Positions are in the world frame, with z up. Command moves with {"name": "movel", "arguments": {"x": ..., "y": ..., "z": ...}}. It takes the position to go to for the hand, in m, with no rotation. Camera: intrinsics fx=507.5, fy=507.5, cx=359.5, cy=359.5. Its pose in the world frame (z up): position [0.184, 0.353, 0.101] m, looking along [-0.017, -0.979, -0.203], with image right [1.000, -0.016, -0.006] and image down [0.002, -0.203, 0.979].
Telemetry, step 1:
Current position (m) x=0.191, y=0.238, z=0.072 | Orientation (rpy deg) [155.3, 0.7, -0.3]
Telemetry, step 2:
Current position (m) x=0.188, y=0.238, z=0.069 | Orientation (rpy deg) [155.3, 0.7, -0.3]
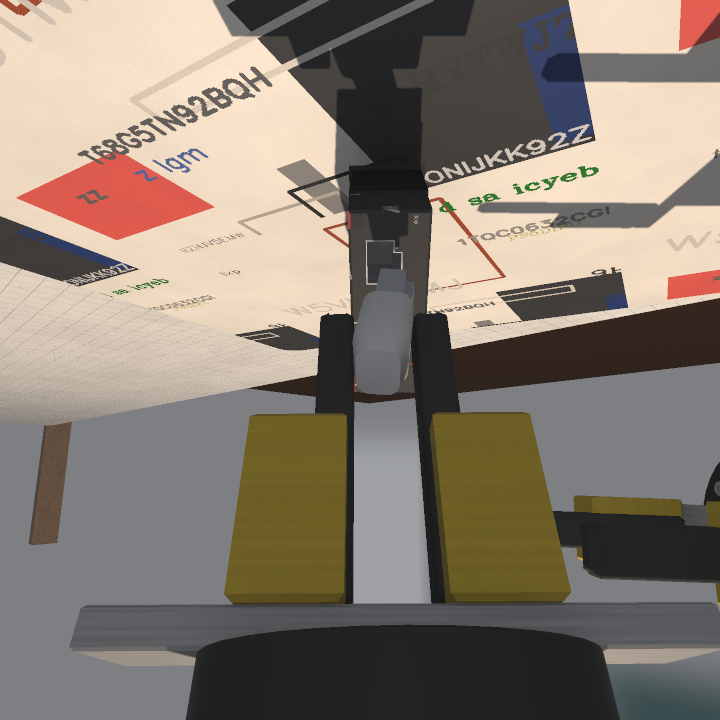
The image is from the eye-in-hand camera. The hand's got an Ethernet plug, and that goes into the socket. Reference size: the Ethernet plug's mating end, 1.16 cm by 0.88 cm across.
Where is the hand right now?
x=0.188, y=0.238, z=0.069

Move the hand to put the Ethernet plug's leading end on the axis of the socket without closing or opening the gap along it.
{"name": "movel", "arguments": {"x": 0.185, "y": 0.240, "z": 0.067}}

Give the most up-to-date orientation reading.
[155.3, 0.7, -0.3]

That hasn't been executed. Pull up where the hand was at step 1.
x=0.191, y=0.238, z=0.072

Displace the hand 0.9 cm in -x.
{"name": "movel", "arguments": {"x": 0.179, "y": 0.238, "z": 0.069}}
